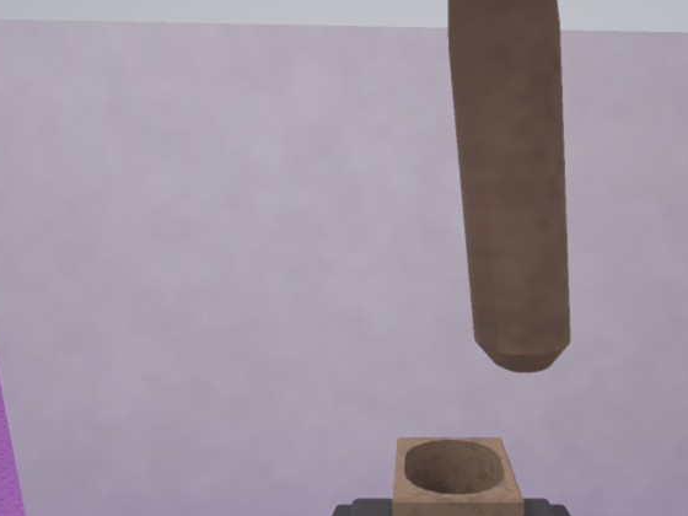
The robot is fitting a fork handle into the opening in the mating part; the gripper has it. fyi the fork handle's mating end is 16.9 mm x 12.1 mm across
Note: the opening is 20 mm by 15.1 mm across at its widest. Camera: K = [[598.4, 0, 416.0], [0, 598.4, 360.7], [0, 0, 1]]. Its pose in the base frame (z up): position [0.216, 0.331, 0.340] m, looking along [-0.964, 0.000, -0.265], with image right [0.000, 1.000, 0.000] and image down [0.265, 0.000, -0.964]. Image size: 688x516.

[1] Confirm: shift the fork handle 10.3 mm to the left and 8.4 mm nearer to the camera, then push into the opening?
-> No. Tilt the fork handle's rear end 6 deg to the right and 5 deg further from the camera, pivoting on its leading end. Twist it 27 deg clockwise, as seen from its rear end. Then make that move, and push it straight in.
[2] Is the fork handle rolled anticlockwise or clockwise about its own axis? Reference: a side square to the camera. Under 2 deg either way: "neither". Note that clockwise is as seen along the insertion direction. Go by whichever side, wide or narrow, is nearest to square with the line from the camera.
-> Anticlockwise
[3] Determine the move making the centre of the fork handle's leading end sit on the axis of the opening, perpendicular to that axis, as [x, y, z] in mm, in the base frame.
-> [7.0, -11.2, 0.1]
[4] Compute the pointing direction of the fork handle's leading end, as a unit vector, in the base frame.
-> [-0.07, 0.12, -0.99]
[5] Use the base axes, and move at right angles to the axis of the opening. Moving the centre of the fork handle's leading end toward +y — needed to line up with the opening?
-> No
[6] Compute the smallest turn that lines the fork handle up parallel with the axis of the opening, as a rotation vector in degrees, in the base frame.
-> [-7, -4, 0]
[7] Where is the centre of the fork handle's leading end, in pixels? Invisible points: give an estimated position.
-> (522, 362)
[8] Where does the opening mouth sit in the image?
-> (453, 464)
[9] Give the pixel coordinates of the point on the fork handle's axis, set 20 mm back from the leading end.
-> (514, 236)
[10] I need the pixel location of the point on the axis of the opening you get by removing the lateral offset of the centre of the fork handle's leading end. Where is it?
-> (454, 374)
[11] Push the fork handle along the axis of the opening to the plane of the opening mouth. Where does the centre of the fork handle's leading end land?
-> (518, 446)
